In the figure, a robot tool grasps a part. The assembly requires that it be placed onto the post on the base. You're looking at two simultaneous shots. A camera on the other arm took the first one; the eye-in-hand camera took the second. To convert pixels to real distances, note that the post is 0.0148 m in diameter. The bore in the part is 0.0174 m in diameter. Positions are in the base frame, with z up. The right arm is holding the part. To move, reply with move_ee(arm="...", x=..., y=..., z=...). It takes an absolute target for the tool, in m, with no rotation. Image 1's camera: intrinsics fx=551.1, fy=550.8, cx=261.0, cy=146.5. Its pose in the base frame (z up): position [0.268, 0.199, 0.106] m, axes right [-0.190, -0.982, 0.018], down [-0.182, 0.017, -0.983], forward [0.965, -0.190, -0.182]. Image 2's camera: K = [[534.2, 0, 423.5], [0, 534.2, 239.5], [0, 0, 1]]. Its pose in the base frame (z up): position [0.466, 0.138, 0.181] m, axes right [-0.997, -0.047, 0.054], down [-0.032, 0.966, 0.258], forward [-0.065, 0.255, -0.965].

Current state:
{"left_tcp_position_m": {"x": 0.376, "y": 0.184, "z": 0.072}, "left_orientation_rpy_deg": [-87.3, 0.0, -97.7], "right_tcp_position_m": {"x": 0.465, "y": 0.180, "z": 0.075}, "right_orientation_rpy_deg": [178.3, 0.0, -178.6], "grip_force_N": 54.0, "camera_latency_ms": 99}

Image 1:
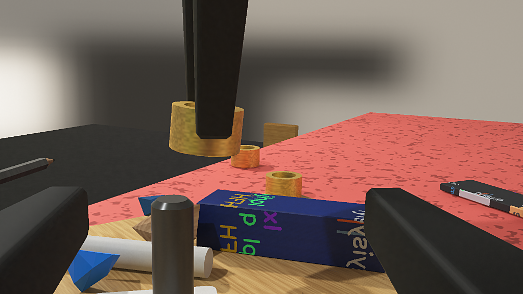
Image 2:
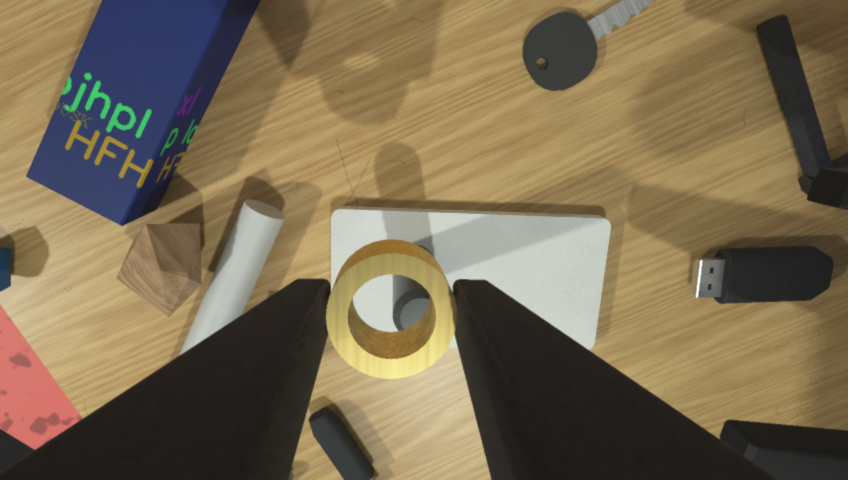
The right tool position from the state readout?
{"x": 0.465, "y": 0.180, "z": 0.075}
